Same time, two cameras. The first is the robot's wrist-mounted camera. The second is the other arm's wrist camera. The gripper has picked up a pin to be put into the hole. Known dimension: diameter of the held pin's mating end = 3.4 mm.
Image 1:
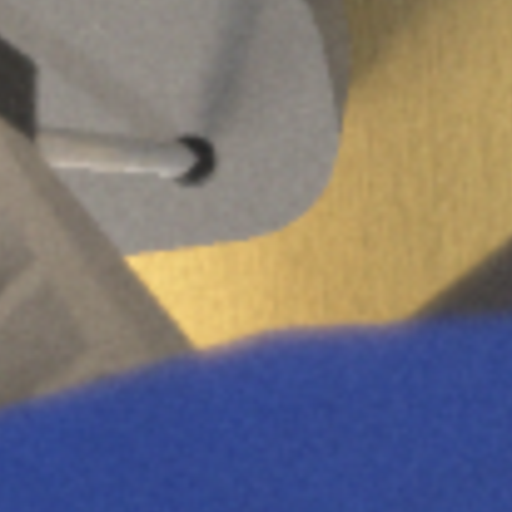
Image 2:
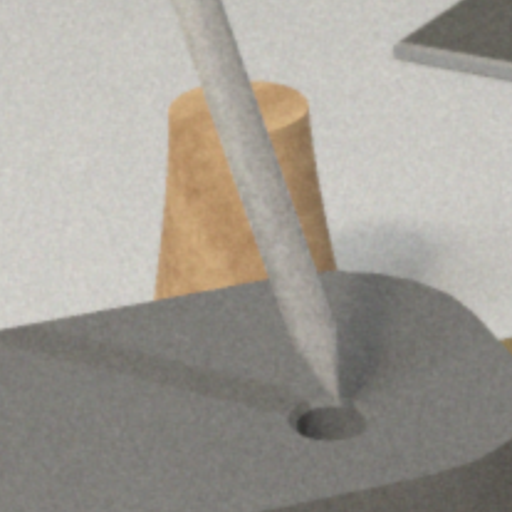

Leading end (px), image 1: (195, 160)
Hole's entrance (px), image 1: (191, 160)
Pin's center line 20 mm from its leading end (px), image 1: (114, 152)
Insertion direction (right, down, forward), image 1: [0.21, -0.25, 0.94]
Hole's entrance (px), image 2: (331, 417)
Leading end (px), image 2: (337, 401)
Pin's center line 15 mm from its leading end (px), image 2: (268, 206)
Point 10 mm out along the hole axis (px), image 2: (327, 296)
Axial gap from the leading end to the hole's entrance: 1 mm
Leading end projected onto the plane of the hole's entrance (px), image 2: (337, 414)
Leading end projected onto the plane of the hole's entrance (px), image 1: (196, 156)
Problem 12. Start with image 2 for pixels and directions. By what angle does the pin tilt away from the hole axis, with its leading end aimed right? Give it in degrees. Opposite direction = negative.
17.4
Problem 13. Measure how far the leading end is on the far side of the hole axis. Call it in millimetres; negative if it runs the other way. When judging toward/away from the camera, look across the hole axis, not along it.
0
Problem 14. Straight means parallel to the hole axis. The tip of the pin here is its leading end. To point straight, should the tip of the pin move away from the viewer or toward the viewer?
away
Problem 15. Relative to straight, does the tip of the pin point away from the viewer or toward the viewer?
toward
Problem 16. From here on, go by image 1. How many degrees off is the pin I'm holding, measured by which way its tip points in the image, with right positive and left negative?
21.4°
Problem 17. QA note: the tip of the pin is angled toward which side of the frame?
Right
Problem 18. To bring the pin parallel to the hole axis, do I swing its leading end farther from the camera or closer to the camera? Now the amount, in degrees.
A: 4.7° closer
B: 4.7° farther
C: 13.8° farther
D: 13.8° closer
D
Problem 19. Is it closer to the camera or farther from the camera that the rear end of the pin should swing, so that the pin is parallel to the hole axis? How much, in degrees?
13.8° farther
